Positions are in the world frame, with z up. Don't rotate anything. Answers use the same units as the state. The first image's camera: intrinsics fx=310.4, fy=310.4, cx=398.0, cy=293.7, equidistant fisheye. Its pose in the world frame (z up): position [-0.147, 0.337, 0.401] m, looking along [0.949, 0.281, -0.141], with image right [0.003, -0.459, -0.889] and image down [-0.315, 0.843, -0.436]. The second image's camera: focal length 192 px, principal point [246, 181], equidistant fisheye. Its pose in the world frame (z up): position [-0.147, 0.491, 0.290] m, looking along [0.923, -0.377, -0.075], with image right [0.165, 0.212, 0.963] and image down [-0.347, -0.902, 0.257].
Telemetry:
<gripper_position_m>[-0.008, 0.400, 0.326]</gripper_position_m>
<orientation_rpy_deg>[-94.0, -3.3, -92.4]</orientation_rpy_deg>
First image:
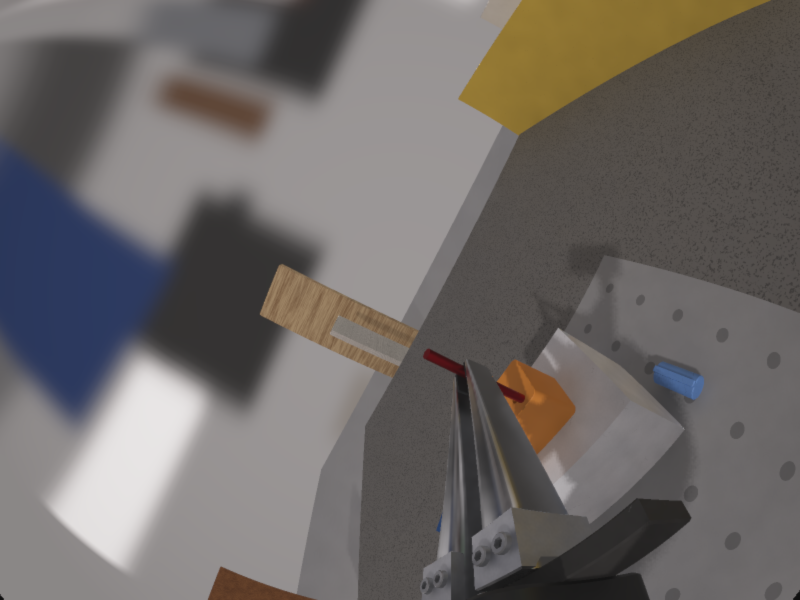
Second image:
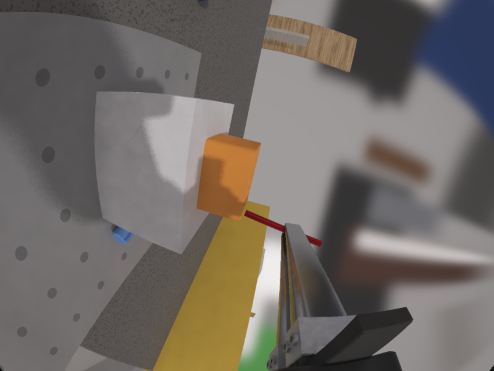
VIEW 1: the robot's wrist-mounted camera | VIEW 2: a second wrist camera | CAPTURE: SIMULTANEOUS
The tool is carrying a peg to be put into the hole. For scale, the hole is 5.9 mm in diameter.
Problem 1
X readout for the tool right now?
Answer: -0.008
